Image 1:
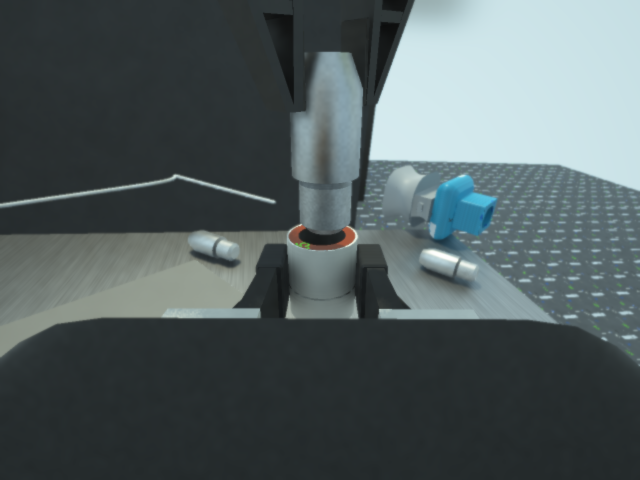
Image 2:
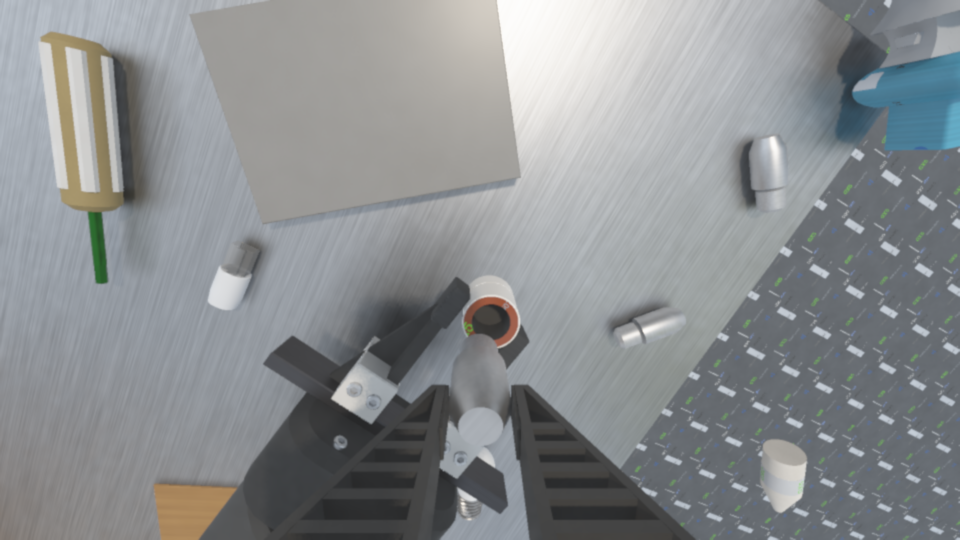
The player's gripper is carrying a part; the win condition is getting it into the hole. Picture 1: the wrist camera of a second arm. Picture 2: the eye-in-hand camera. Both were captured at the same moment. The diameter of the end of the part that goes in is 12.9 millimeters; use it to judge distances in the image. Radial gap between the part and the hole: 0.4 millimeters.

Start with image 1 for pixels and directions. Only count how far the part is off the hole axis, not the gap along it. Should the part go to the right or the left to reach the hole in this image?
The left

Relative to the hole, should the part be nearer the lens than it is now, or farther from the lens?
Farther

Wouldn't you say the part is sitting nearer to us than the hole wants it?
Yes

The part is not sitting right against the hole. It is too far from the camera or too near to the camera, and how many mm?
Too near to the camera, by 8 mm.
